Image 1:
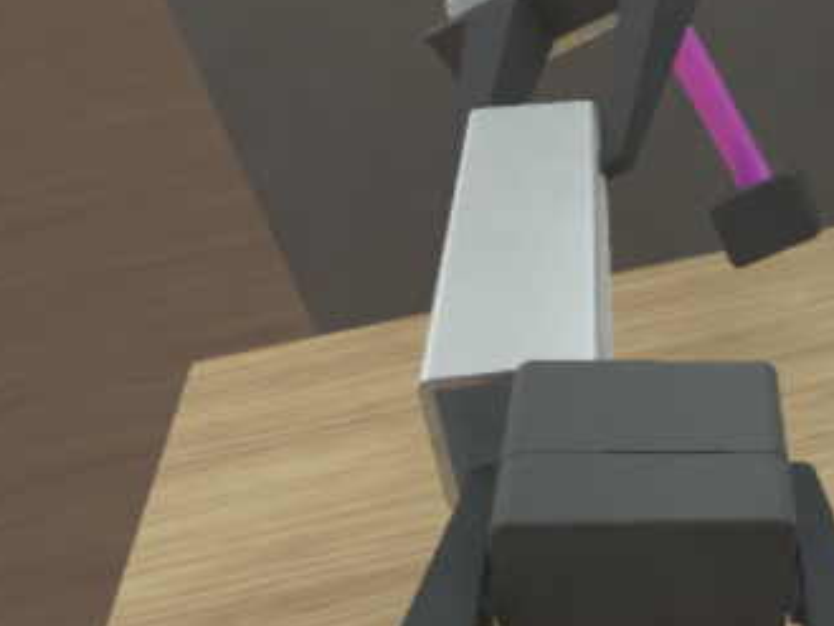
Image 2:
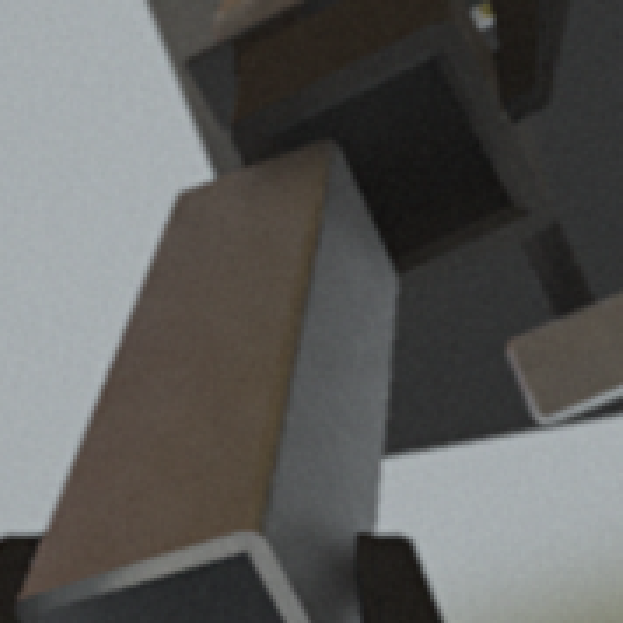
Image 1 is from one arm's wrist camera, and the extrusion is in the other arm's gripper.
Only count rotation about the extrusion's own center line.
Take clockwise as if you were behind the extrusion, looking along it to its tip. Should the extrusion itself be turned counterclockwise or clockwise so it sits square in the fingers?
Clockwise
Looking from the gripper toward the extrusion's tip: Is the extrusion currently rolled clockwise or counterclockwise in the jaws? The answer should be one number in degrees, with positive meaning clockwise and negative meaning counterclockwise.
-26
